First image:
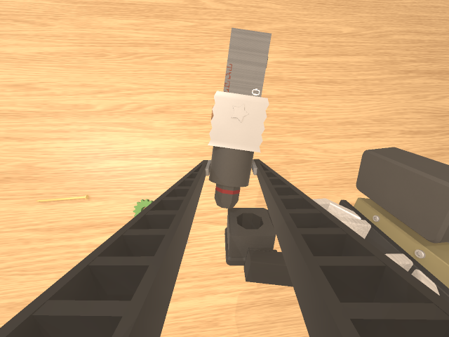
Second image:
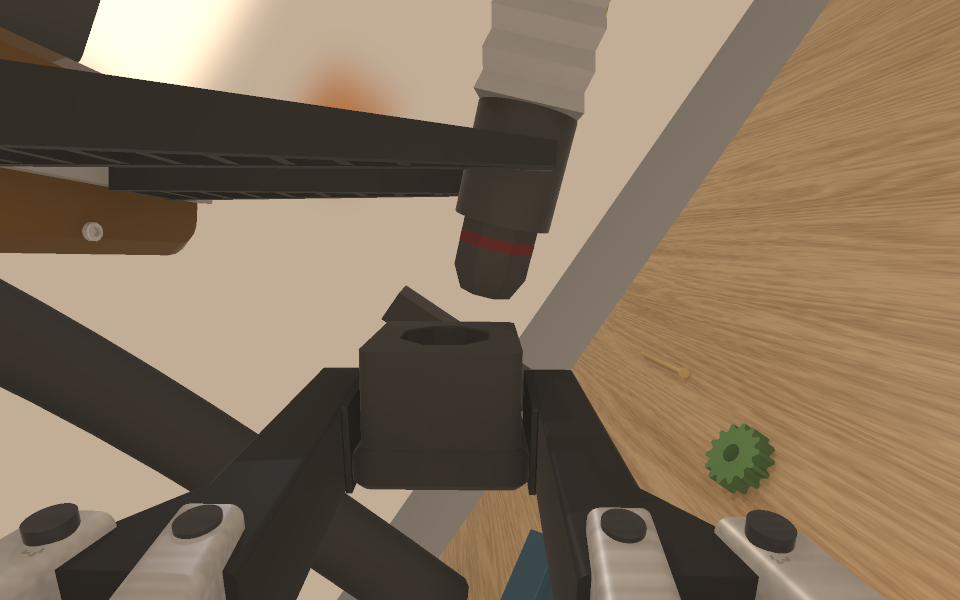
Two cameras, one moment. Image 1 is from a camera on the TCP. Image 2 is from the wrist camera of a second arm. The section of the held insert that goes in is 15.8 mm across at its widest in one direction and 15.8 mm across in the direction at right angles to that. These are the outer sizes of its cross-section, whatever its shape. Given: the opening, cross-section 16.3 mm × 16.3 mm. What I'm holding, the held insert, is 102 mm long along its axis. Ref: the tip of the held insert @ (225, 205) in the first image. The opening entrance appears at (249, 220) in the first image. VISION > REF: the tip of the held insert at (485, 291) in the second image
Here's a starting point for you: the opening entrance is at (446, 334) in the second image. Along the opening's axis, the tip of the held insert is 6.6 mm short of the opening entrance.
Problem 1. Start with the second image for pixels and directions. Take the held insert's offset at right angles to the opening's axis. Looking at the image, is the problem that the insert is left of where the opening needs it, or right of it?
It's right of it.
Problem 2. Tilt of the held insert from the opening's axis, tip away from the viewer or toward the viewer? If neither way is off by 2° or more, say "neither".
Away
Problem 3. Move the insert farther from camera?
No
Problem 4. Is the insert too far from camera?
Yes
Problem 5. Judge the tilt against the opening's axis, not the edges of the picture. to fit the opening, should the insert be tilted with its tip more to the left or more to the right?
right
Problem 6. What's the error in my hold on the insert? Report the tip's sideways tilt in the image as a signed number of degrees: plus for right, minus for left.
-12°
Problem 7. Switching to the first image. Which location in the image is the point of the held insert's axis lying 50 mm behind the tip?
(236, 130)
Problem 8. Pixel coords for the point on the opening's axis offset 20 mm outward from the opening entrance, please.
(252, 193)
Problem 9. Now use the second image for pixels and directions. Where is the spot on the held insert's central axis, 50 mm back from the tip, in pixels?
(541, 54)
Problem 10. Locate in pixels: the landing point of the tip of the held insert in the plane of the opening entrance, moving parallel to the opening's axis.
(485, 319)
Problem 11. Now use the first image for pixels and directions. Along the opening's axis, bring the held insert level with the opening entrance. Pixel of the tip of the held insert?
(224, 213)
